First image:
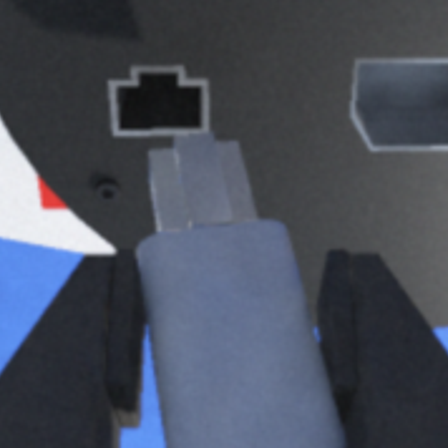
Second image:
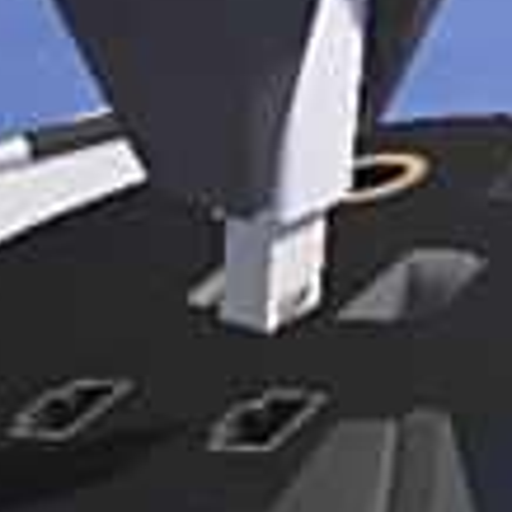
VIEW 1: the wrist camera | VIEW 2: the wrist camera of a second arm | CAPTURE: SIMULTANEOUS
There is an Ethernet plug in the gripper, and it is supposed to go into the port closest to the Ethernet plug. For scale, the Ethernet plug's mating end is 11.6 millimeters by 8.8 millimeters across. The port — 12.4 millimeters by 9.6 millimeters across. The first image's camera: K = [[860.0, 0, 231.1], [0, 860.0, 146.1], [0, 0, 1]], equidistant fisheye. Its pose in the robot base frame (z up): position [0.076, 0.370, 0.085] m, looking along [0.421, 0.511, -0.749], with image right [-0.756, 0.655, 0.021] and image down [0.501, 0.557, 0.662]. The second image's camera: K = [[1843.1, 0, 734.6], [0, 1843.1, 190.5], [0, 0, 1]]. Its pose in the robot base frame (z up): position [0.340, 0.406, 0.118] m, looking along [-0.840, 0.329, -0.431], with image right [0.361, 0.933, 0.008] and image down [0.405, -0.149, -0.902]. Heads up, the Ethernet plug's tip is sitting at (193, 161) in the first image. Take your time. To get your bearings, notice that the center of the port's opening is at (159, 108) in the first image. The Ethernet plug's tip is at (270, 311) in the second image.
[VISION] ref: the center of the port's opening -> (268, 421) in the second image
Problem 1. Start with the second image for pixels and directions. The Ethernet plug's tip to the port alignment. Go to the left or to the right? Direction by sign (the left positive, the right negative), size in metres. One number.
+0.0037
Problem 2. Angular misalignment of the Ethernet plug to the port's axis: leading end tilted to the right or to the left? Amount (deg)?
17° left
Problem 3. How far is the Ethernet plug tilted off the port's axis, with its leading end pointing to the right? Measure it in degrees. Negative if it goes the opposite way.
-17
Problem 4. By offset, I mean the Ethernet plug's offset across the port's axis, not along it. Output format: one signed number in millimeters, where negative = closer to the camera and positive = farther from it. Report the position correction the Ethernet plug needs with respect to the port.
-3.4
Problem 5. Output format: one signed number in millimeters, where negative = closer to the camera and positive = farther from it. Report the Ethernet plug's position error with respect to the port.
3.4
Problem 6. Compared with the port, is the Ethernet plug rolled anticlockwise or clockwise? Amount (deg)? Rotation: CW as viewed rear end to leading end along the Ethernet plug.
0°
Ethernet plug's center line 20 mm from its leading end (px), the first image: (218, 287)
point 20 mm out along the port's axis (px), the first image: (151, 187)
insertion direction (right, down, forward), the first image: [-0.02, -0.53, 0.85]
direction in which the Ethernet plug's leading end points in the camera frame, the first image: [-0.18, -0.72, 0.67]
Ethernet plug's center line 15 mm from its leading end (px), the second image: (278, 201)
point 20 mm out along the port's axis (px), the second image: (229, 280)
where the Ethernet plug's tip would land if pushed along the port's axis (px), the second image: (294, 401)
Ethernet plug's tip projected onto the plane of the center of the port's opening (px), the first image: (194, 111)
